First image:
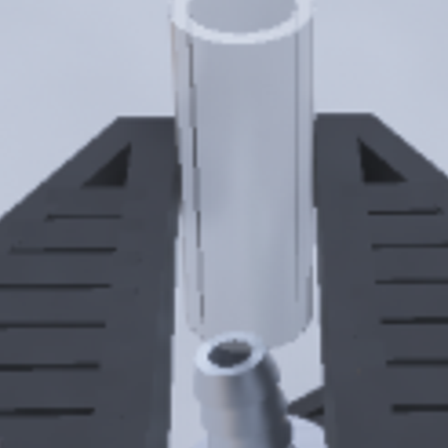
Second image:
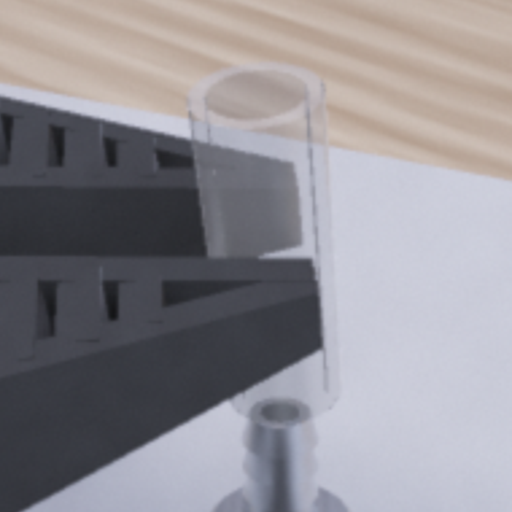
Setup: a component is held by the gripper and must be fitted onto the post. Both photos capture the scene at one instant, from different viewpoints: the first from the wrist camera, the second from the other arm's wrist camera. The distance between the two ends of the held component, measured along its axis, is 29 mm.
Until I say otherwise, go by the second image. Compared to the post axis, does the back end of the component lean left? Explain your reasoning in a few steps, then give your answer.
Leading end at (285, 389)
20 mm back along its center line: (266, 200)
If it were straight, that would be at (283, 181)
The difference has a component of 17.4 px left
At about 12.01 px/mm, that's 17.4 / 12.01 = 1.4 mm
Its back end leans asin(1.4 / 20) = 4° that way, so its leading end points right
Final answer: Yes

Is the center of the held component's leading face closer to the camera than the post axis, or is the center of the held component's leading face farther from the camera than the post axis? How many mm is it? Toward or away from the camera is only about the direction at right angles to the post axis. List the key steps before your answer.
The second image: leading end at (285, 389), post at (280, 412)
The first image: leading end at (249, 311), post at (230, 353)
Let g be the gap along the axis, d the offset away from the second image's camera, and s the offset to the right in the second image
s ≈ 0.5 mm
In the second image it looks 2.1 mm out along the axis: 0.87 g + 0.5 d = 2.1
In the first image it looks 2.3 mm across the axis (right is positive): -0.97 d + 0.24 s = 2.3
Solving: g = 3.7 mm, d = -2.2 mm
Final answer: Closer, 2.2 mm

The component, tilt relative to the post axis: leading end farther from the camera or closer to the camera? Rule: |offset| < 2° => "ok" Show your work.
If it were straight, the component would be seen about 61° from end-on
It's seen about 51° from end-on
Its back end leans 61 - 51 = 10° closer to the camera, so its leading end points farther from the camera
Final answer: Farther

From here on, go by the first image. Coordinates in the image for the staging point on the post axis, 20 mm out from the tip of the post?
(181, 150)

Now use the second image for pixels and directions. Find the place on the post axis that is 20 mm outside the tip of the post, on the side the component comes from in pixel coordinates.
(278, 213)

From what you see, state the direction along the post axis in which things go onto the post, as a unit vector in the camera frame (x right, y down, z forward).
[0.00, 0.81, 0.59]

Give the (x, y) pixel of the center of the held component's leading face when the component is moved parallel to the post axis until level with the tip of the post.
(285, 424)

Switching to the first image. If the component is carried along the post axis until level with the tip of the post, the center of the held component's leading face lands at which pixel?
(257, 347)

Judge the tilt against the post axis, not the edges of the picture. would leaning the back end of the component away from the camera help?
yes

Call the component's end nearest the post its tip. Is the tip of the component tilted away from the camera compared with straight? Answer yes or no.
yes
